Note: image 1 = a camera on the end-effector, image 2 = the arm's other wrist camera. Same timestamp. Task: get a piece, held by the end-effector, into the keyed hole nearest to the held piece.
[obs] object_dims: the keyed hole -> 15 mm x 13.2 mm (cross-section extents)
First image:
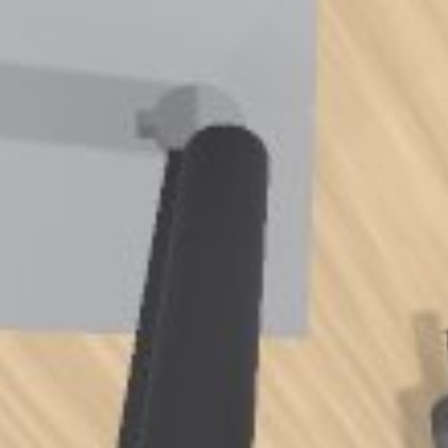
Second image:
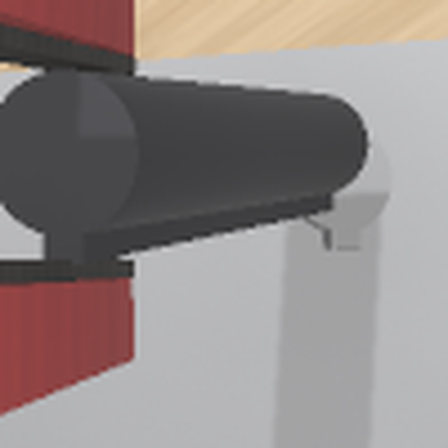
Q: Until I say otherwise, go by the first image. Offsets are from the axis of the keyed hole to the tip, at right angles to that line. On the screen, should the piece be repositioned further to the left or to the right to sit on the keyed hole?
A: It should be repositioned further to the left.
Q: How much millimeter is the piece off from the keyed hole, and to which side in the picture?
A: 4 mm to the right
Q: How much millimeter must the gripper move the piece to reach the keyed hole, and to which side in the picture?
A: 4 mm to the left
